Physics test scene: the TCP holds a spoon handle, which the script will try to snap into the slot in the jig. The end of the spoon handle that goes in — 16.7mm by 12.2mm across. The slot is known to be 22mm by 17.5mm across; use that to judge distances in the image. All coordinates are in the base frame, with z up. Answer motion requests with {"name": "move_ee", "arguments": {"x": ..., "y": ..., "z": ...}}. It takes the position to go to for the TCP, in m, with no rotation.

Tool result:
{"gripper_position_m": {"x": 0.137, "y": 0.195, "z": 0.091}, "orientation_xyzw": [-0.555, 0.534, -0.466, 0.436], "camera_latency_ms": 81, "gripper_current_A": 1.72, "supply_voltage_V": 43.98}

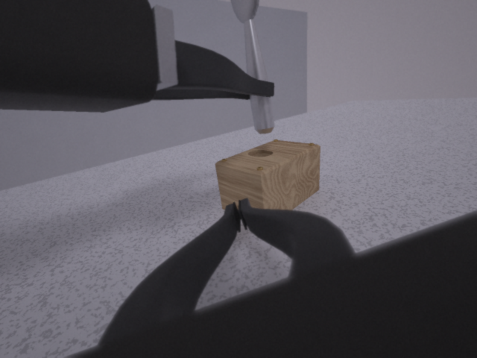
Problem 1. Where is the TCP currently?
{"x": 0.137, "y": 0.195, "z": 0.091}
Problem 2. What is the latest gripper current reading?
1.72 A
